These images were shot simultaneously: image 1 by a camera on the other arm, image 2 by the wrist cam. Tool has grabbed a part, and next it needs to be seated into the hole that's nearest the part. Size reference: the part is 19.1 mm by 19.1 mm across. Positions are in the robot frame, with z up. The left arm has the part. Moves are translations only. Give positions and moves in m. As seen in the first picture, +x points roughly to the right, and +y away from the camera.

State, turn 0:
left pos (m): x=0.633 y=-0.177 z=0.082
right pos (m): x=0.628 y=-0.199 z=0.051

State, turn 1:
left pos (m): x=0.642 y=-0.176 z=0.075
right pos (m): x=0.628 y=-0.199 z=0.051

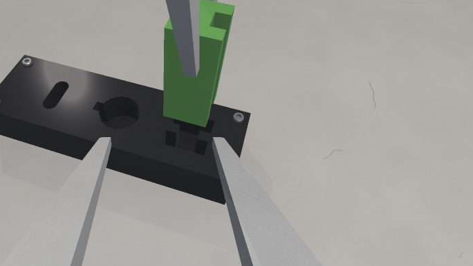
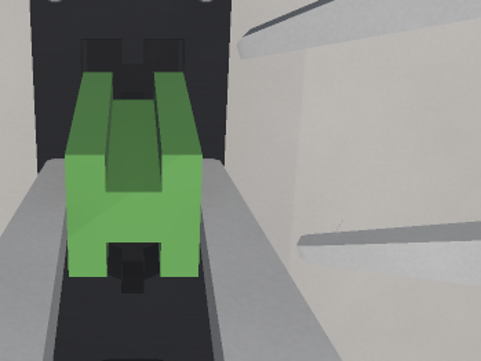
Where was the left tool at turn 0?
x=0.633 y=-0.177 z=0.082
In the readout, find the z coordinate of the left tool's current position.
0.075 m
